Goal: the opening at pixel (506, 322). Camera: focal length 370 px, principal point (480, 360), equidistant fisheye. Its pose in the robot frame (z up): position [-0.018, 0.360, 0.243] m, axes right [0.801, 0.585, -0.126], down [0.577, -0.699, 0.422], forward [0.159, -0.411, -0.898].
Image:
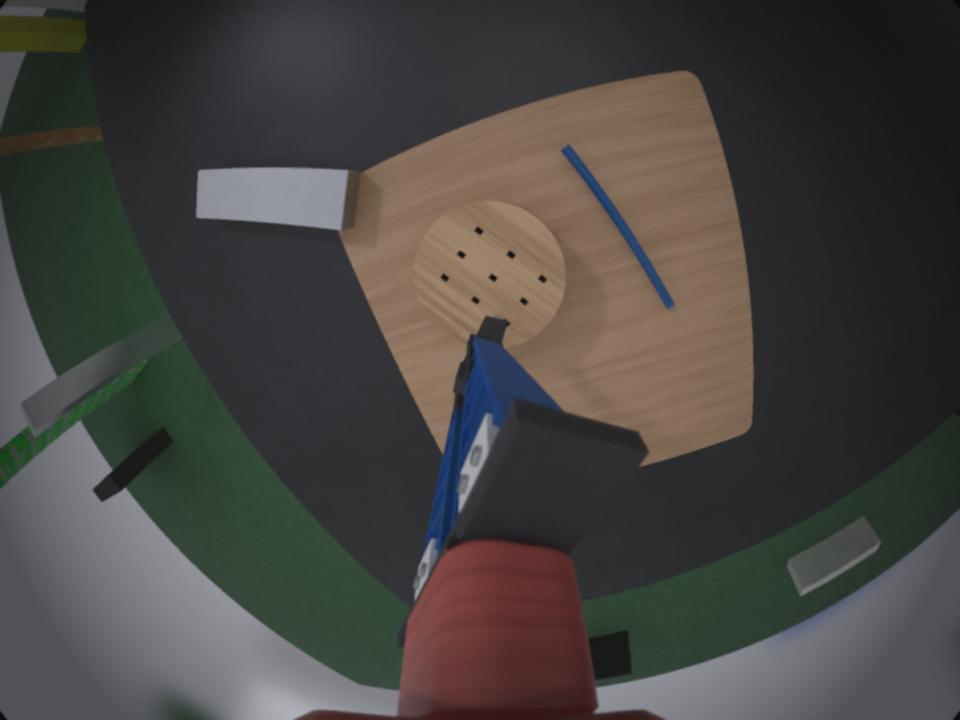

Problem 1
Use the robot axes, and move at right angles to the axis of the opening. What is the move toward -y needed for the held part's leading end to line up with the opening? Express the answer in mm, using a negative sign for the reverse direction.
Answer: 0.0
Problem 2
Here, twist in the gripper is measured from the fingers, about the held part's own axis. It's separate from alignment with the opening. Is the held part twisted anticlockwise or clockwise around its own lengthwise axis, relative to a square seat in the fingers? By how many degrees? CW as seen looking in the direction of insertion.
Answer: Hard to tell from this view: probably between 9.0° clockwise and 27.0° anticlockwise. A closer look or another angle would help.
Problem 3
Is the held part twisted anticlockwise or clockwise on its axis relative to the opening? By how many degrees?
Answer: Unclear from this view: probably between 10.0° anticlockwise and 46.0° anticlockwise. A closer look or another angle would help.
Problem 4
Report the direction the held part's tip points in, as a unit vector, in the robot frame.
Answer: [0.03, 0.02, -1.00]
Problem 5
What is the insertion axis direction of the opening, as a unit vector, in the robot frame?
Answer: [0.00, 0.00, -1.00]
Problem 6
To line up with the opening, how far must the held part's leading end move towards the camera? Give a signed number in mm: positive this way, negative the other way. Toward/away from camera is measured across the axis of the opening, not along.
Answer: -2.6
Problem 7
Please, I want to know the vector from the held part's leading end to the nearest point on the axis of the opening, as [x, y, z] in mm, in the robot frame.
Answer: [6.0, 0.0, 0.0]
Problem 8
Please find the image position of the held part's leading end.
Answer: (497, 317)
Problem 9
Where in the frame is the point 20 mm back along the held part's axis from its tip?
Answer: (493, 329)
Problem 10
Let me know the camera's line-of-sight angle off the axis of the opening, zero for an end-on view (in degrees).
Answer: 19.6°
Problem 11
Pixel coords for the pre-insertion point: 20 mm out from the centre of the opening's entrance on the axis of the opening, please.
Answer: (503, 335)
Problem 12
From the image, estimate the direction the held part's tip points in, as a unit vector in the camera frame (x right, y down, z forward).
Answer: [0.17, -0.42, 0.89]
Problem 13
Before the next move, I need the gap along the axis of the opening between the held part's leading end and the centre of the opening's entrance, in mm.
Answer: 1.5 mm
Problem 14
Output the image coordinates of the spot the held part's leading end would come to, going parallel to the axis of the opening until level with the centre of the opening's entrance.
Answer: (498, 316)
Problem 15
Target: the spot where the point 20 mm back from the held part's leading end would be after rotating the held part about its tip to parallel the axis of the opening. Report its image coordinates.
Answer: (494, 329)
